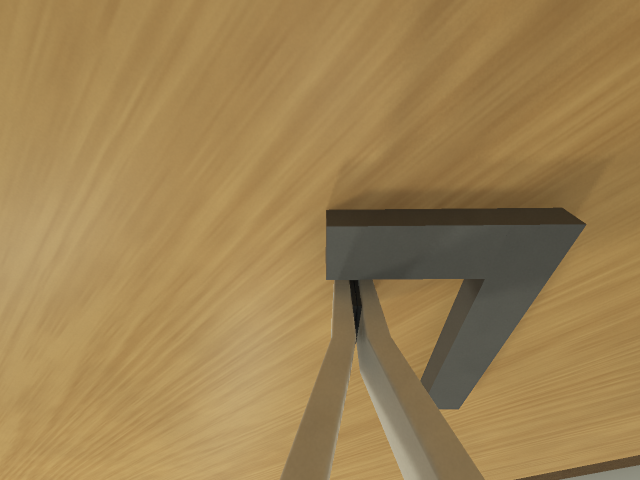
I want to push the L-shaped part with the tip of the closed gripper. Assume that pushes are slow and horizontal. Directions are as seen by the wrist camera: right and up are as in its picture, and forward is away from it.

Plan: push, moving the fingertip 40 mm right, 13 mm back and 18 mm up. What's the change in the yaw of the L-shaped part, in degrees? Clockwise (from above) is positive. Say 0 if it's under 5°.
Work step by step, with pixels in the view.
The push goes from (350, 296) to (464, 254).
In the view, it goes mostly right.
The center of mass is at (456, 314).
The push's line passes above the center of mass.
Pushing right, above the center of mass, turns it clockwise.
Answer: 22
